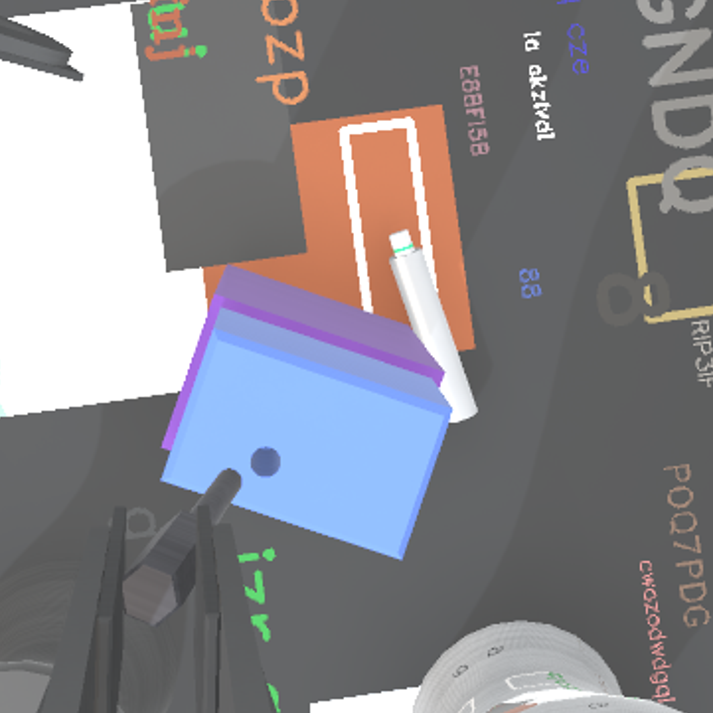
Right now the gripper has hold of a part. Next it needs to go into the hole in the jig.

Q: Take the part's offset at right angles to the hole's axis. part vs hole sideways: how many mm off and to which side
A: 6.5 mm, left

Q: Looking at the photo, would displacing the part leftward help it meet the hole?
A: No

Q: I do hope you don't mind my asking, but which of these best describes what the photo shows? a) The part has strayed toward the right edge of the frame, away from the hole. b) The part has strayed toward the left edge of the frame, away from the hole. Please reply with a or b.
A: b

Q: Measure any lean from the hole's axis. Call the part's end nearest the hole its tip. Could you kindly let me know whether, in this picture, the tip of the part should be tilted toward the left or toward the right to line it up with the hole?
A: The tip should be tilted toward the left.
